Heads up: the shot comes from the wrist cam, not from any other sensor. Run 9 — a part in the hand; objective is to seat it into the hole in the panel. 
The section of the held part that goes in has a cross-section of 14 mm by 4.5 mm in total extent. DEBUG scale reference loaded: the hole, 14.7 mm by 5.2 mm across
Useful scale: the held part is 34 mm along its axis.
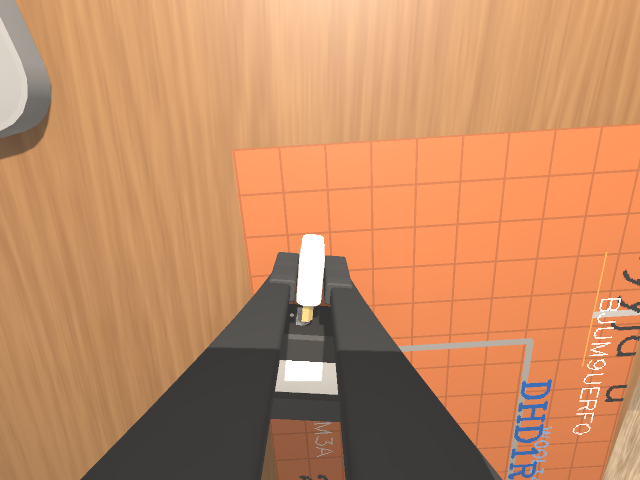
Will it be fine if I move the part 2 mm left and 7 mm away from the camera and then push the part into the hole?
Yes. It's already straight, so go ahead.
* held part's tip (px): (307, 313)
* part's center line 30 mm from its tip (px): (312, 250)
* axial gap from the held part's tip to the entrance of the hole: 5 mm
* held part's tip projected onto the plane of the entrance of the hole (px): (306, 324)
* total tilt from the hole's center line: 0°
